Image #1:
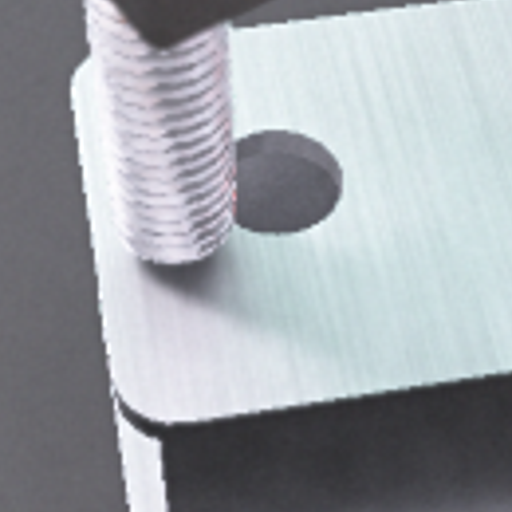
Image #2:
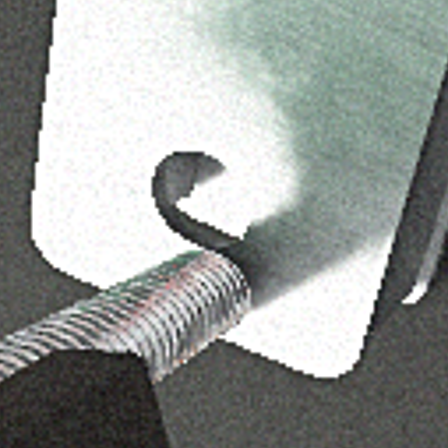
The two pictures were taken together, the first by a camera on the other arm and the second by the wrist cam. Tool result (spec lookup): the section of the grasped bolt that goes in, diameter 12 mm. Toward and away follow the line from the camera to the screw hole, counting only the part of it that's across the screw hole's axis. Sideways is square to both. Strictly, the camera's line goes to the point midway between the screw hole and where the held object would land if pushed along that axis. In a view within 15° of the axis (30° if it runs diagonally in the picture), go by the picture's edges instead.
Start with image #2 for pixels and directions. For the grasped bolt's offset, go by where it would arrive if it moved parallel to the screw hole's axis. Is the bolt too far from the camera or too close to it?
Too far from the camera, by 5.1 mm.

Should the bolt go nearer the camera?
Yes

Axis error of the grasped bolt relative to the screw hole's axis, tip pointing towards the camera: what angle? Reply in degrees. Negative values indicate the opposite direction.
1

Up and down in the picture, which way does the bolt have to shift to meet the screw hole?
Up

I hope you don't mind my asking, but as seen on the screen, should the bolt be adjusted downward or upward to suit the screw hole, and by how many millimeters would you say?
Upward, 10.3 mm
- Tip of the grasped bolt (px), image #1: x=174, y=216
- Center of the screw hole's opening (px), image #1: x=276, y=181
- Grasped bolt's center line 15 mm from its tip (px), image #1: x=166, y=110
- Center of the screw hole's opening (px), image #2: x=200, y=200
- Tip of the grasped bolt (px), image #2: x=209, y=289
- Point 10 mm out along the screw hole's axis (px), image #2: x=161, y=217
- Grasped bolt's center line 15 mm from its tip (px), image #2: x=148, y=324
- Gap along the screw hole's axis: 2.8 mm
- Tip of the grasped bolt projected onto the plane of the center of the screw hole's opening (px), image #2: x=219, y=283
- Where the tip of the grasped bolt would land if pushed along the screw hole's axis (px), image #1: x=176, y=234
